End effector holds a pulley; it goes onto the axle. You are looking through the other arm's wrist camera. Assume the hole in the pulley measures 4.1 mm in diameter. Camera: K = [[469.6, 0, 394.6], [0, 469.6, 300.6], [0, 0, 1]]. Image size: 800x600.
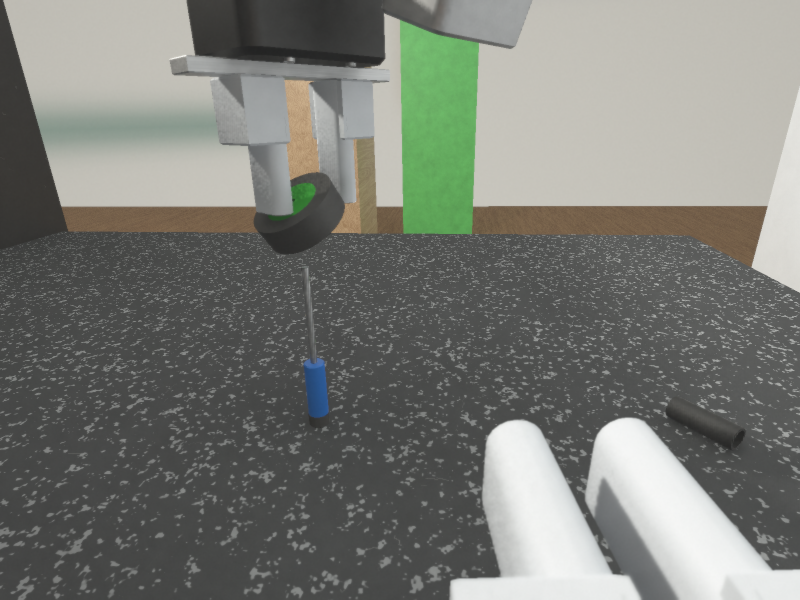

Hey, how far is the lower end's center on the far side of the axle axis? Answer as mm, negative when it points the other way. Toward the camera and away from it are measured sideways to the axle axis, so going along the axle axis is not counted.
7
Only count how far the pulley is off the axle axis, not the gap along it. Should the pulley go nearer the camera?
Yes
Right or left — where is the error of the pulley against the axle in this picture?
Right
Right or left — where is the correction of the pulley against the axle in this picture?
Left
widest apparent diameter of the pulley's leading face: 85 px
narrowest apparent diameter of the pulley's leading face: 42 px
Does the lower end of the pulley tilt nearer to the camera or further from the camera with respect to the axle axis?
further
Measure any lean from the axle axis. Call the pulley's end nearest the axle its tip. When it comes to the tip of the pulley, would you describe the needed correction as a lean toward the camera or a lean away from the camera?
Toward
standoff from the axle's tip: 21 mm
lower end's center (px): (307, 224)
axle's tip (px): (304, 267)
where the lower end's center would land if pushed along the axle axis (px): (311, 262)
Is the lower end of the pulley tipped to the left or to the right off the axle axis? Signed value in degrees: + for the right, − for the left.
27
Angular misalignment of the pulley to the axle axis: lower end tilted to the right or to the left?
right
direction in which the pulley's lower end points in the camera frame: [0.41, 0.62, 0.67]
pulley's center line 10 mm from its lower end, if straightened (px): (306, 204)
